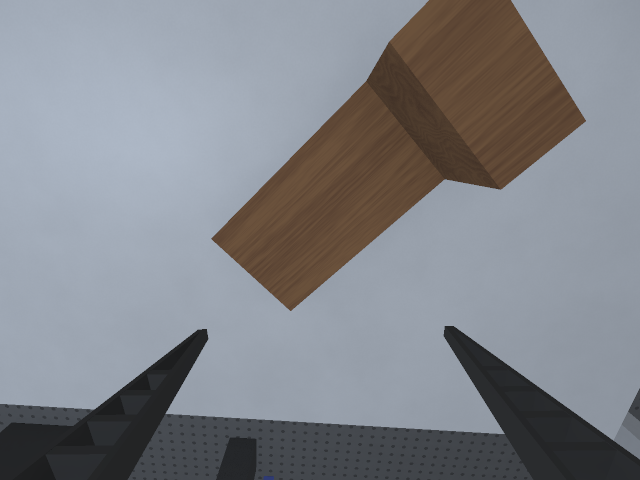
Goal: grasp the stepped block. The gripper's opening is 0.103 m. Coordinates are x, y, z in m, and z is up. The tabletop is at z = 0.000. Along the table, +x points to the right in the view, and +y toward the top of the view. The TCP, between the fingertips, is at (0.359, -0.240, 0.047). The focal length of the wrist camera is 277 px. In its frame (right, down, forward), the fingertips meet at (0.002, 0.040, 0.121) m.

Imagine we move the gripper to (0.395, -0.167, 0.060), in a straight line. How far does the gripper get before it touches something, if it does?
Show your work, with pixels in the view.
Path of the gripper's tip: (325, 332) to (441, 158)
Height above the table: 0.047 m to 0.060 m
Nothing is in the way.
Answer: All the way

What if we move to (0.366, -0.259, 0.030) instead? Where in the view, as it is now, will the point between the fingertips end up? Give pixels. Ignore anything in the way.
(338, 345)

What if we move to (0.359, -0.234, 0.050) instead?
(325, 325)

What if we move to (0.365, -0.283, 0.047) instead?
(338, 409)

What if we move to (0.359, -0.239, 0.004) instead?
(324, 286)

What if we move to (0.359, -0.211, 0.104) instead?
(328, 378)
